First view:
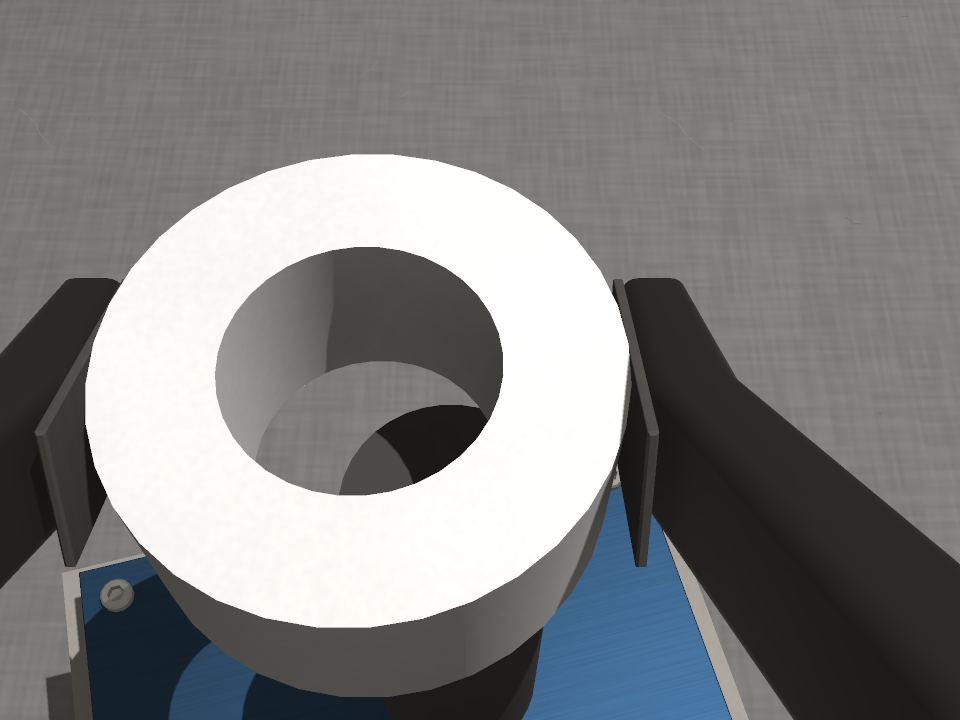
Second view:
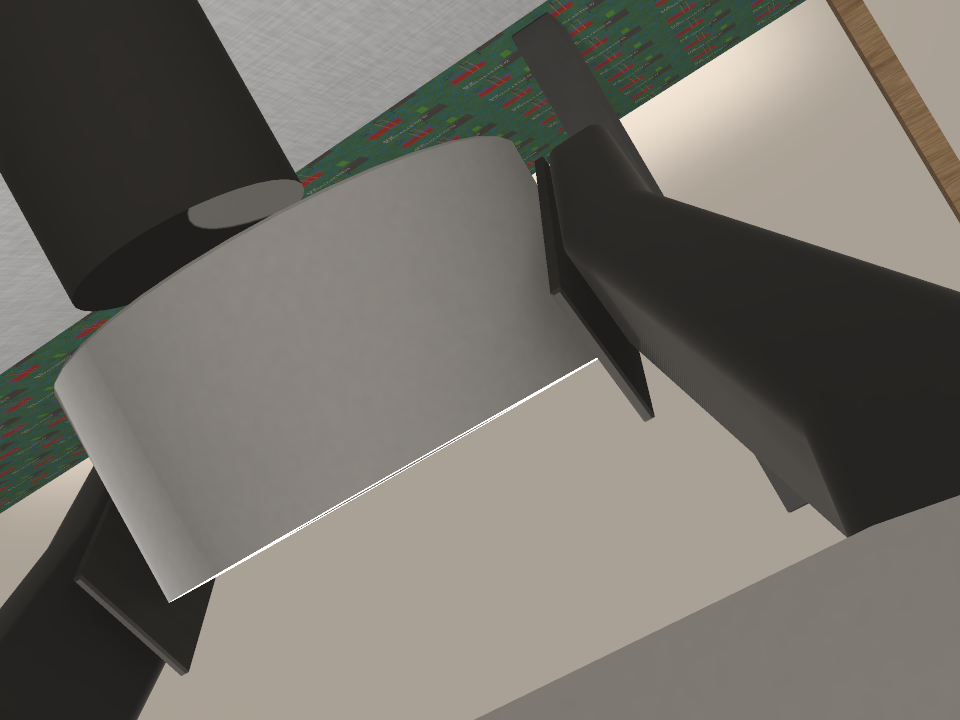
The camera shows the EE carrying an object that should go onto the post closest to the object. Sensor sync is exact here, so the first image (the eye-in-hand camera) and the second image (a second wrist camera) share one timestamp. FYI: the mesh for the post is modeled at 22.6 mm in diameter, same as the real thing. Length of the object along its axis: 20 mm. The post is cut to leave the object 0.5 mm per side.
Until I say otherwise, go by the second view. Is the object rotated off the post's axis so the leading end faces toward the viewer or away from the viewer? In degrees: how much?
0°

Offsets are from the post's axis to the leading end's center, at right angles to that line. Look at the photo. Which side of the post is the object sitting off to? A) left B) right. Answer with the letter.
B

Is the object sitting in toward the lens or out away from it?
in

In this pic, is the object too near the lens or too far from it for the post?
Too near
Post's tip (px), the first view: (449, 502)
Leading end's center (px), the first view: (376, 466)
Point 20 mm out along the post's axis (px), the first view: (445, 409)
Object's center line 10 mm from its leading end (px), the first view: (368, 418)
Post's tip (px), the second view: (191, 247)
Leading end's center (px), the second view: (293, 273)
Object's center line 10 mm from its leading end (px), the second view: (349, 372)
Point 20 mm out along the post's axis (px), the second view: (301, 443)
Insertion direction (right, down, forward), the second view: [-0.50, -0.87, 0.05]
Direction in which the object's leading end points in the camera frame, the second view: [-0.50, -0.87, 0.05]
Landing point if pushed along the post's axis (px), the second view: (255, 206)
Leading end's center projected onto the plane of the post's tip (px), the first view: (381, 495)

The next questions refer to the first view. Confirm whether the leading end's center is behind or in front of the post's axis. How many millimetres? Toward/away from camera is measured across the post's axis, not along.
1.7 mm behind

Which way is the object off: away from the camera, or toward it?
away
